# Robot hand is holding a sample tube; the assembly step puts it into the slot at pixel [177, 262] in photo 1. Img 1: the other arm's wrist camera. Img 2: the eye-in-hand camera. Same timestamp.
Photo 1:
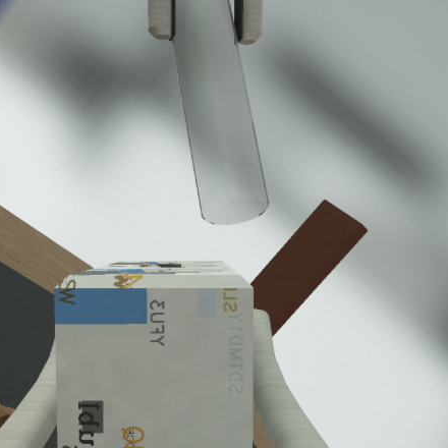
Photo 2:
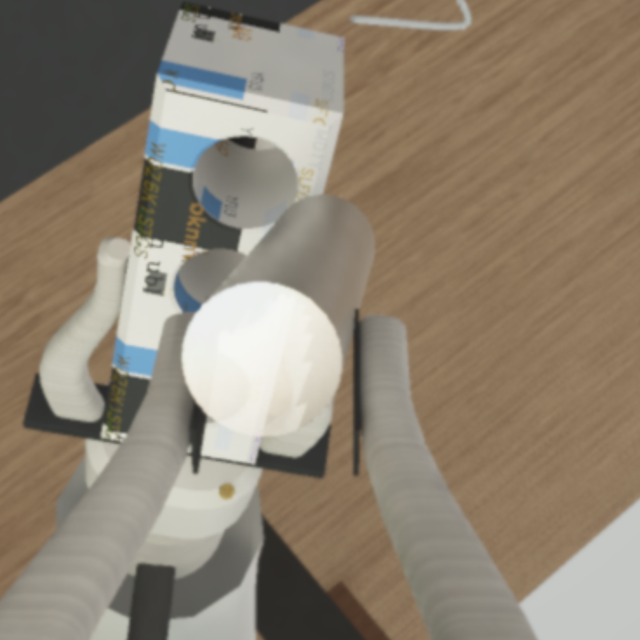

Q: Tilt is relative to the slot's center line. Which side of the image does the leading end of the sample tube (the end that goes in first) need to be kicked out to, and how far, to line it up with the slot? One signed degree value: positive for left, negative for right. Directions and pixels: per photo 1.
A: 9°
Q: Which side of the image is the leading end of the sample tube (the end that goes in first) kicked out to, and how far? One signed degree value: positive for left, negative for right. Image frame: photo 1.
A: -9°
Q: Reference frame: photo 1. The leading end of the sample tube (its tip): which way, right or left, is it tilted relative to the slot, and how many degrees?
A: Right, 9°
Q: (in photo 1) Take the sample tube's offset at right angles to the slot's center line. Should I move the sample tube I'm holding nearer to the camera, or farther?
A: I should move it farther.
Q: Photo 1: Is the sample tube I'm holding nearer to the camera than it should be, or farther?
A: It's nearer than it should be.
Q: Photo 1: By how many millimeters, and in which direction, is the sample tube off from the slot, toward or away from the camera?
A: 1 mm toward the camera
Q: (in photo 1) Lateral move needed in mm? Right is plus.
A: -17 mm
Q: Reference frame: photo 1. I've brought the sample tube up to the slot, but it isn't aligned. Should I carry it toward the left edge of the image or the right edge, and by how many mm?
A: The left edge, 17 mm
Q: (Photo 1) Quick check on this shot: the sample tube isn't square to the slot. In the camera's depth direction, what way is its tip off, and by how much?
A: Toward the camera, 20°
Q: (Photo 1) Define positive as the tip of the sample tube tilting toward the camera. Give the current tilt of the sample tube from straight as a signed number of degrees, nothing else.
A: 20
